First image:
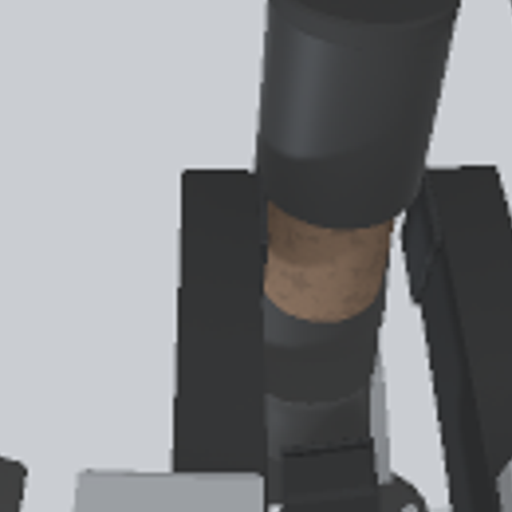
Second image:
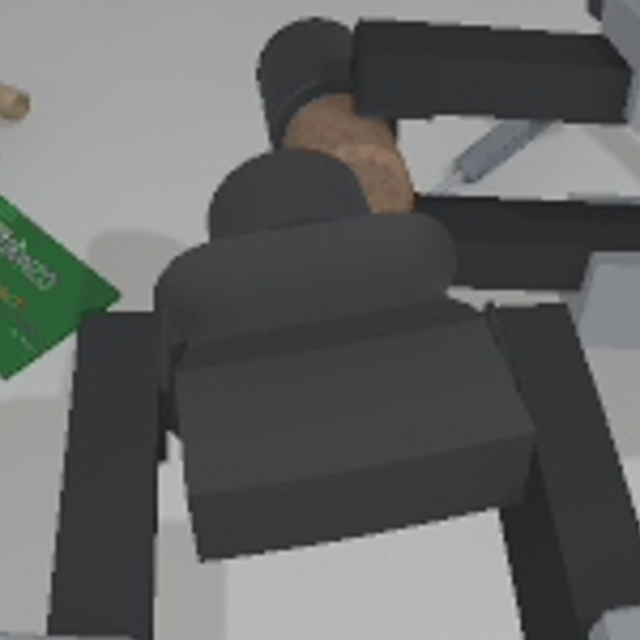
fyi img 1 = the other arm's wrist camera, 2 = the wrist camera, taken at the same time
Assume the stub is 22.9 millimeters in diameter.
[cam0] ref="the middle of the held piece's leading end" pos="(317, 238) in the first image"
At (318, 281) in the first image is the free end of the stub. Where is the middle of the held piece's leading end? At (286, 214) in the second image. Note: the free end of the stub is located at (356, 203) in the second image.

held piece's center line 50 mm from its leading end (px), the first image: (313, 390)
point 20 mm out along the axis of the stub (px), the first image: (307, 343)
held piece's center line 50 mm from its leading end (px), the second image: (341, 412)
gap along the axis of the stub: 2.2 mm
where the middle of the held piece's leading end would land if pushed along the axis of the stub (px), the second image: (285, 208)
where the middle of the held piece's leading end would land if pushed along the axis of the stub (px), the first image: (319, 230)

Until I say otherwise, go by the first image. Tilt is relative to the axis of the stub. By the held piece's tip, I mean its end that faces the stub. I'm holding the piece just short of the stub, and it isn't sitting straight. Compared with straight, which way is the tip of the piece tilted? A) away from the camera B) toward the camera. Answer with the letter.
A

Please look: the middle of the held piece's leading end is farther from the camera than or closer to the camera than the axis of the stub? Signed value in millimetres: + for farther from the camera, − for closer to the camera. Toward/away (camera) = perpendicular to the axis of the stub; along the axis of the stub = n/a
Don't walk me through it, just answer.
13.5

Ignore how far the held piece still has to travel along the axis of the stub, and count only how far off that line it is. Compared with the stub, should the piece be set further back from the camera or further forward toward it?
Further forward

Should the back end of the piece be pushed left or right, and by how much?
Left, 6.1°

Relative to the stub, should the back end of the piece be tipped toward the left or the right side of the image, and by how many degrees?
Toward the left side, 6.1 degrees

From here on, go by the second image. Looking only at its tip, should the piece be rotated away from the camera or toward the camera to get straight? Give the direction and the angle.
Away from the camera, 6.4°

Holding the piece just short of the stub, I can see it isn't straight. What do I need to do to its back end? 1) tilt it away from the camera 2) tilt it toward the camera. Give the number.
2
